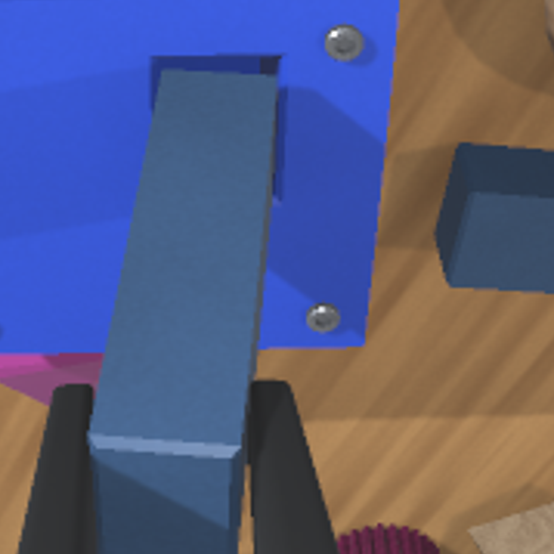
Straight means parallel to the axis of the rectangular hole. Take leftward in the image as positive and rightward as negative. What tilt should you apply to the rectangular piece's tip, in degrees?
8°

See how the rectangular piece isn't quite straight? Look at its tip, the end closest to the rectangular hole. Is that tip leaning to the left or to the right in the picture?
Right
